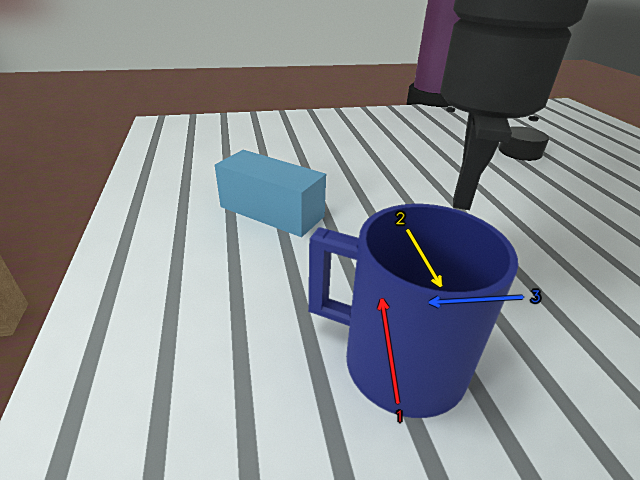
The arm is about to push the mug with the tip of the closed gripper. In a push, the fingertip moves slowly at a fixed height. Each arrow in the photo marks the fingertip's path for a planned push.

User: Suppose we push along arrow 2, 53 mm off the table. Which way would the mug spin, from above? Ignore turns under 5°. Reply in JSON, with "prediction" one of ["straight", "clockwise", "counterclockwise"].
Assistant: {"prediction": "clockwise"}
